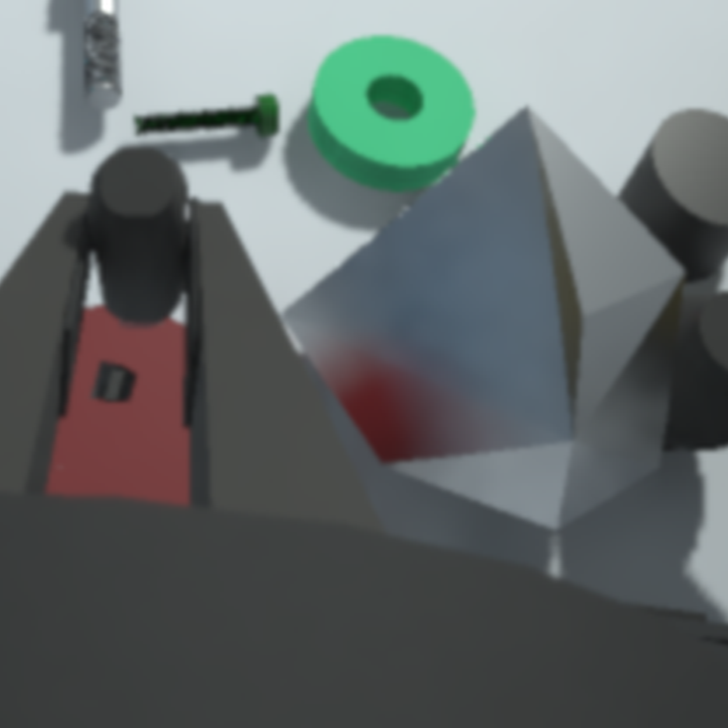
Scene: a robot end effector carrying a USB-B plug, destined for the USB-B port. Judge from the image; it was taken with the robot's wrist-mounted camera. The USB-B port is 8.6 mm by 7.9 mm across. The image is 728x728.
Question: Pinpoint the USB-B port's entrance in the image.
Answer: [114, 383]

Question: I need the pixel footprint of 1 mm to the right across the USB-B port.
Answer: 5.1

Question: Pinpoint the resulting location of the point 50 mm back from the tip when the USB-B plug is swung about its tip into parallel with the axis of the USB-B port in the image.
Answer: [157, 116]

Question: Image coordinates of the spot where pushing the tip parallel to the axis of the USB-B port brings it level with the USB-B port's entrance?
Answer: [135, 403]

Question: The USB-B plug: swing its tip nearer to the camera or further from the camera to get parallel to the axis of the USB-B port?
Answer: nearer

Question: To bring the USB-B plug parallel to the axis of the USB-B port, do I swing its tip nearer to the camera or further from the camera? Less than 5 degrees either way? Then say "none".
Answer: nearer

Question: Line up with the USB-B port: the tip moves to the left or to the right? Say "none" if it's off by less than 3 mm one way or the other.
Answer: left

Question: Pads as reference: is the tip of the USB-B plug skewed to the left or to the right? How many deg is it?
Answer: right, 3 degrees

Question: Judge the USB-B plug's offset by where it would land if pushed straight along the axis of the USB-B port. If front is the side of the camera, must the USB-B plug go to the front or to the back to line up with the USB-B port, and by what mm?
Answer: To the back, 4 mm.

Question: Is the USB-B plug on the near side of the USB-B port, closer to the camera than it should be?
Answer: Yes
